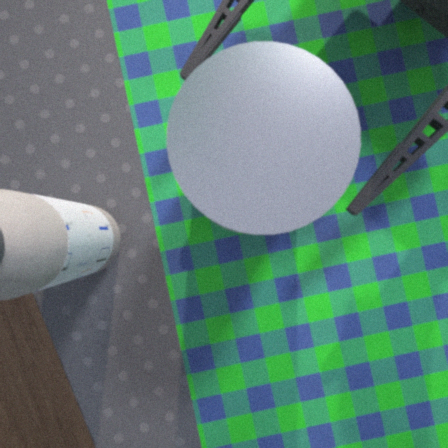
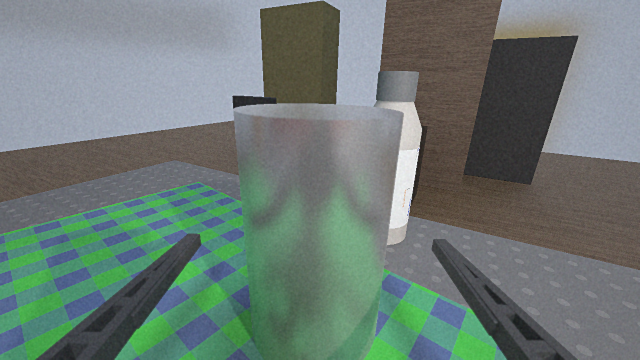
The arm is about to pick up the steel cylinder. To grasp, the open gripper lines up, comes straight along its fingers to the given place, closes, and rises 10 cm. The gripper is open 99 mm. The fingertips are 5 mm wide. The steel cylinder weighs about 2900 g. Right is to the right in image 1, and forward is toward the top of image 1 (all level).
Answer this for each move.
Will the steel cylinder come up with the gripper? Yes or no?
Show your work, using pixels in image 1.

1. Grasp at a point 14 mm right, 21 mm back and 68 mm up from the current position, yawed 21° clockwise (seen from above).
Open fingertips: (256, 19) and (426, 305)
Their height above the table: 125 mm
Way in: clear.
Between the pads: nothing. They close 12 mm to the side of it.
Answer: No
